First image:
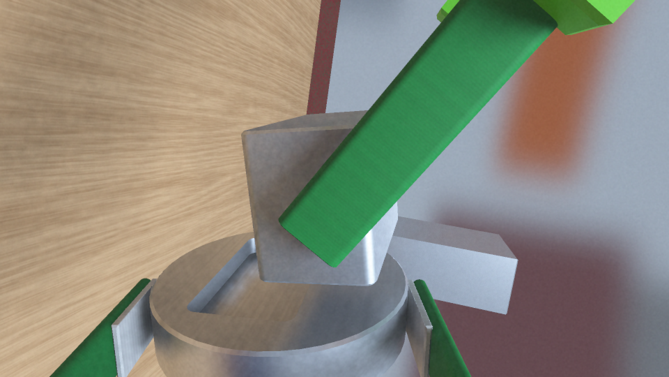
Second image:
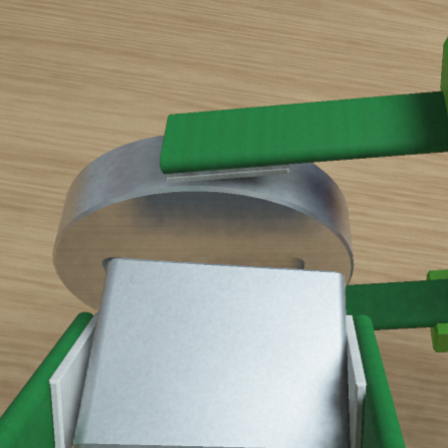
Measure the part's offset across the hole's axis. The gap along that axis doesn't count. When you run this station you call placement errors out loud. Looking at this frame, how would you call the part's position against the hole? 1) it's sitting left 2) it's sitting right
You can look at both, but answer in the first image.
2
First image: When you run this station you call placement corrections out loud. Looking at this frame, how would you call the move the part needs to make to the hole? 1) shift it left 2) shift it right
1
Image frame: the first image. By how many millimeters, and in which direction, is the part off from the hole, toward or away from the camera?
12.1 mm toward the camera
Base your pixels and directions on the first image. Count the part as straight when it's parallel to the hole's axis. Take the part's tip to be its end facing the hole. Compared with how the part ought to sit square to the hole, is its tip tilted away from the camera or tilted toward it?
Toward it
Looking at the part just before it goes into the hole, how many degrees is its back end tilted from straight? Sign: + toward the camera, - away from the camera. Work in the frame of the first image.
-3°
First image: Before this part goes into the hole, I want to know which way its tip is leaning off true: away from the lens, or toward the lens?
Toward the lens
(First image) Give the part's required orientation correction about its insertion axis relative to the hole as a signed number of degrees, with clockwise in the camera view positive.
-4°
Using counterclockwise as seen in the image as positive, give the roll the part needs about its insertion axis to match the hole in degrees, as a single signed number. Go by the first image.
4
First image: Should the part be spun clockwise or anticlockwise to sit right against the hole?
anticlockwise
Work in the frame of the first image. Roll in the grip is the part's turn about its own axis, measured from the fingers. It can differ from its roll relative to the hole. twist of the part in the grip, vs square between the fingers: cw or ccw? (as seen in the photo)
cw
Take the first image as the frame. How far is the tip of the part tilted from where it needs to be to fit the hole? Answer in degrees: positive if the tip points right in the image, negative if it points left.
+5°
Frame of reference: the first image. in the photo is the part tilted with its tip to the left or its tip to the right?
right
